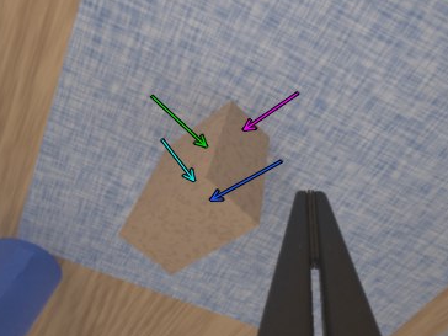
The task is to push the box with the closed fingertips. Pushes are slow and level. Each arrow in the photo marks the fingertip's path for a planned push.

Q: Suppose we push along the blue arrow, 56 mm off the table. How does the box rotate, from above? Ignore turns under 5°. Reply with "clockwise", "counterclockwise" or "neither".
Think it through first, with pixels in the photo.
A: The push goes from (280, 161) to (211, 199).
In the photo, it goes mostly left.
The center of mass is at (204, 179). Projected to the push's height, it's at (194, 210).
The push's line passes through the center of mass.
Pushing left, through the center of mass, slides it with almost no turn.
Answer: neither
